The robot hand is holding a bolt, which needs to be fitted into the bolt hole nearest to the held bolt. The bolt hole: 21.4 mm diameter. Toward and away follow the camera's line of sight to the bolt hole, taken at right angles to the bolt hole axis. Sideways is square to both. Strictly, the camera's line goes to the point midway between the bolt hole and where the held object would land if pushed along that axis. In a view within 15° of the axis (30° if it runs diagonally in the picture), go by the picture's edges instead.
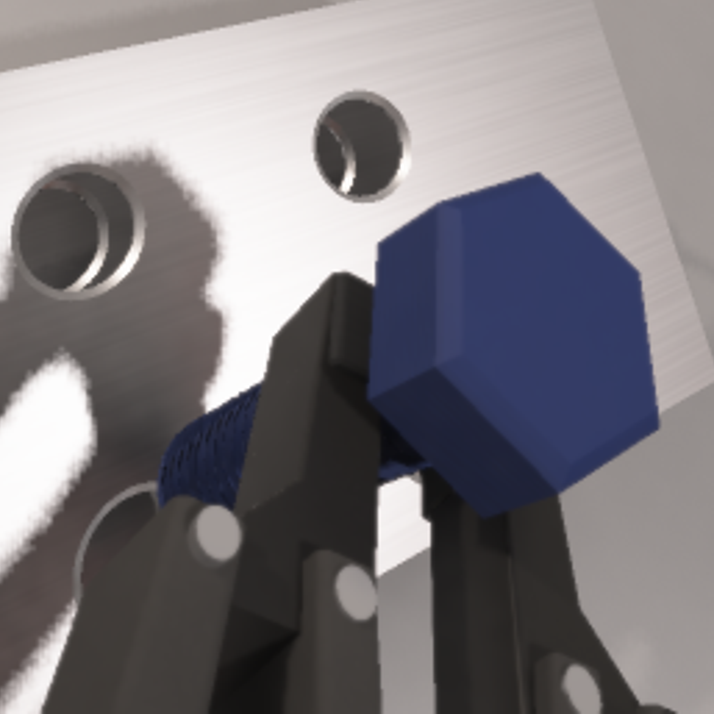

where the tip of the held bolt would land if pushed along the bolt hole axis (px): (180, 471)
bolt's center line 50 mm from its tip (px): (365, 405)
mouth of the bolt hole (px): (145, 563)
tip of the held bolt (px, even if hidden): (209, 483)
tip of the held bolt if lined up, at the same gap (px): (173, 583)
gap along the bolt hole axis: 16.4 mm
